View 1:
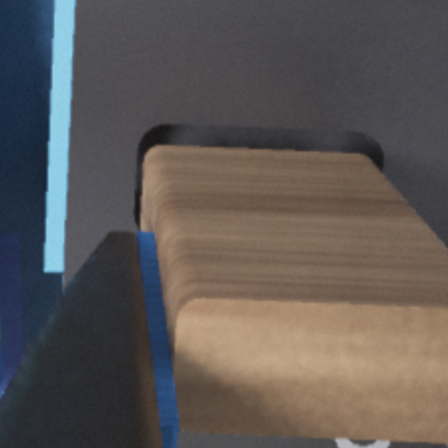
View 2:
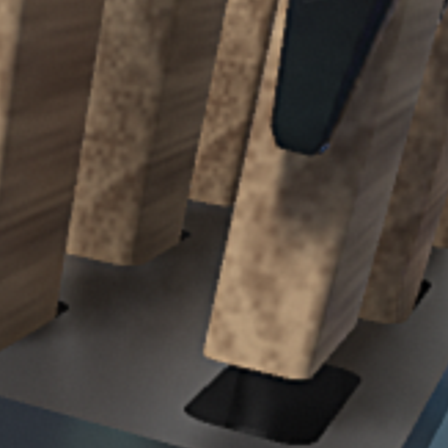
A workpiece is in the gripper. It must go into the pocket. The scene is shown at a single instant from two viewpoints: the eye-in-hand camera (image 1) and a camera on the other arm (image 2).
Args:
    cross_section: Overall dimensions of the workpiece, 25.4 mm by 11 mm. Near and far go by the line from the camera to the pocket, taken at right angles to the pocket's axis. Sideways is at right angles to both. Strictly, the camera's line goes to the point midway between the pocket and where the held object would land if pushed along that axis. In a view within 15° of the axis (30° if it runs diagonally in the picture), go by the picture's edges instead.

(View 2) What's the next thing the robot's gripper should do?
It's lined up and straight, so guide it straight in.
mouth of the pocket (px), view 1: (258, 187)
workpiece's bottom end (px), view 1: (256, 197)
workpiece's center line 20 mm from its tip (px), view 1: (282, 252)
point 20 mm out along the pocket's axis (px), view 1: (283, 238)
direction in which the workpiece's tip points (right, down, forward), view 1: [0.01, -0.28, 0.96]
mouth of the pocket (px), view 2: (276, 393)
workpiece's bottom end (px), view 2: (283, 337)
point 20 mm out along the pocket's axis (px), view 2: (322, 212)
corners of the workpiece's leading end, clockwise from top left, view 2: (198, 356), (263, 300), (359, 321), (306, 382)
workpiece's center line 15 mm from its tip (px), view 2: (317, 197)
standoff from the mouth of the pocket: 7 mm
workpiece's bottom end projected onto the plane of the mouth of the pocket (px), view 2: (268, 394)
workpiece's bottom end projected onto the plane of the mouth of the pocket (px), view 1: (248, 182)

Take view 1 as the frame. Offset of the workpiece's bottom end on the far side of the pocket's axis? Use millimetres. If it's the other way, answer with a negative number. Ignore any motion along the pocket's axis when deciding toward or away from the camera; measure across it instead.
-1

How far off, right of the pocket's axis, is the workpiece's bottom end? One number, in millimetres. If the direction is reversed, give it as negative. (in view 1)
-1

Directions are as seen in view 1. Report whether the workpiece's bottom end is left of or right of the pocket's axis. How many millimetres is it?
1 mm left

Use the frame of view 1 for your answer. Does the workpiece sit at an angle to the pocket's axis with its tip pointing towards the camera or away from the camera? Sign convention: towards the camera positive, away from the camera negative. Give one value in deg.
-0.2
